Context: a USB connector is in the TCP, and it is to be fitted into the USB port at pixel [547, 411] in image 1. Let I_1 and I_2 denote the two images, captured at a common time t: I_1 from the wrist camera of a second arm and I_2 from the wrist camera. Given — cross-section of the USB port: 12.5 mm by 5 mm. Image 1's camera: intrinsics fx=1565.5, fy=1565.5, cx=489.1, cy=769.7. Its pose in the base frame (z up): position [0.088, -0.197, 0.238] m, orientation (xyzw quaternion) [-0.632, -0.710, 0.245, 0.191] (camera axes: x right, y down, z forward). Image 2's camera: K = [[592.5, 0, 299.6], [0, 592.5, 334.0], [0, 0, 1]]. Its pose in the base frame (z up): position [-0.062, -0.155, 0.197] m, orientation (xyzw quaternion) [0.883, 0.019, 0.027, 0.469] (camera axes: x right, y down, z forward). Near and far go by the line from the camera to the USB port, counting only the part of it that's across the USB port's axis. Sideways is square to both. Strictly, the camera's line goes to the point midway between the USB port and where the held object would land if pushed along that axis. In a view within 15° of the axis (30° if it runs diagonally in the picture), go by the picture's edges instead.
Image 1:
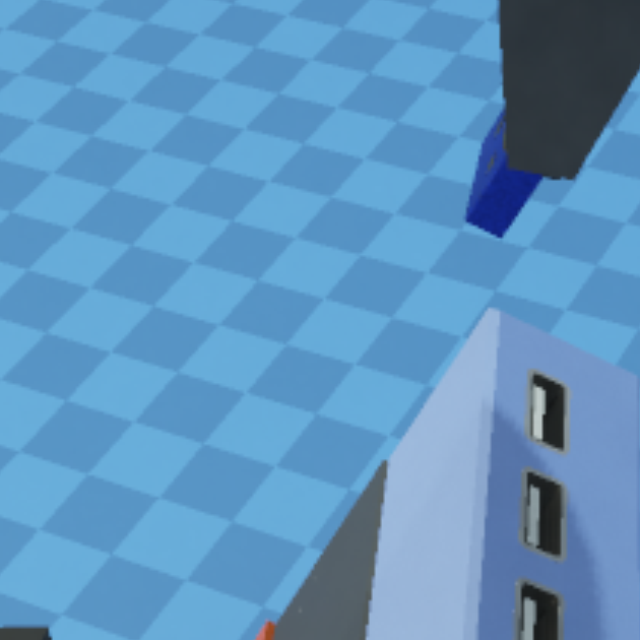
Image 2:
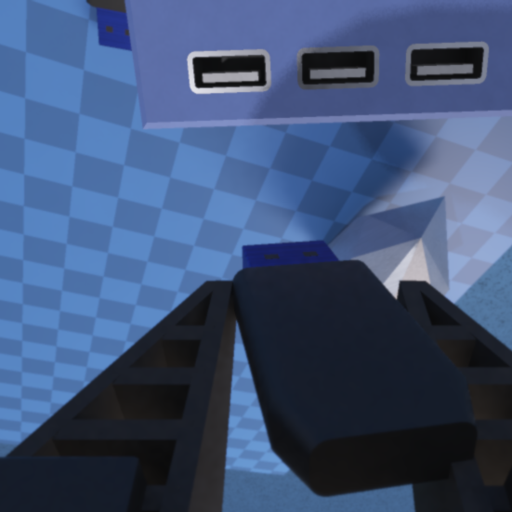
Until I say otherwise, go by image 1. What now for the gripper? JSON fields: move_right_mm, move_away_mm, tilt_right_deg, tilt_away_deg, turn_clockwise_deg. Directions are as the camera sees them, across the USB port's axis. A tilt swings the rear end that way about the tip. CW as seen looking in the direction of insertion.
{"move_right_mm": 19.8, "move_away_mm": 15.8, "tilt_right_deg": -2, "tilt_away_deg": 11, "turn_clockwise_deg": -2}
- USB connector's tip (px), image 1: (491, 191)
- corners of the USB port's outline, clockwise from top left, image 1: (532, 371), (565, 386), (563, 451), (529, 436)
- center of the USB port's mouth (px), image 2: (229, 71)
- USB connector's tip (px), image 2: (283, 257)
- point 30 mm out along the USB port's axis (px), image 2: (207, 79)
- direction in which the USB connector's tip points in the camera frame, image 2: [-0.21, -0.45, 0.87]
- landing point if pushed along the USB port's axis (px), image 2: (285, 207)
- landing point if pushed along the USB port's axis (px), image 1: (374, 380)
